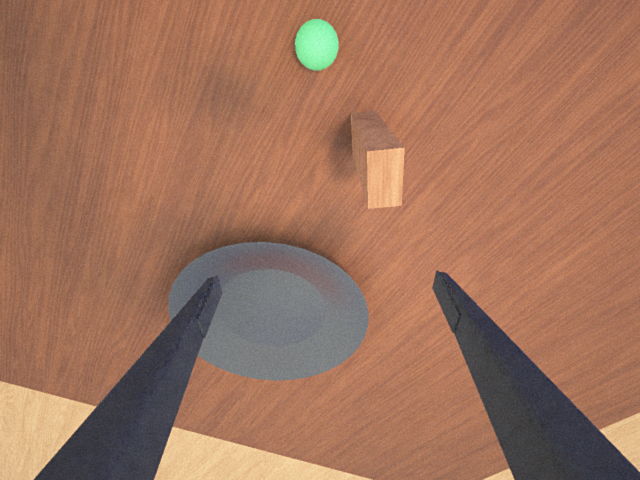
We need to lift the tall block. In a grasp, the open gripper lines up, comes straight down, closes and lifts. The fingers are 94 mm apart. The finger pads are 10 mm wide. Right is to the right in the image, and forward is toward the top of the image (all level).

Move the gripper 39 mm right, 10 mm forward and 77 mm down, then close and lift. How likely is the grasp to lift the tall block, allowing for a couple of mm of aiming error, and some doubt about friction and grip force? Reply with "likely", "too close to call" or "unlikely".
likely

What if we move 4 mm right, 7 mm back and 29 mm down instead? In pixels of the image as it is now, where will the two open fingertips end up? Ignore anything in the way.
[245, 257] and [421, 253]

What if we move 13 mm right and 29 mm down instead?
[261, 246] and [441, 242]

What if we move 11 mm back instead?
[224, 301] and [429, 297]

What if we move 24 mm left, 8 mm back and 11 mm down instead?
[180, 282] and [373, 277]

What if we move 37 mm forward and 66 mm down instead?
[241, 154] and [410, 149]

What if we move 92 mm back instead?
[247, 397] and [402, 395]
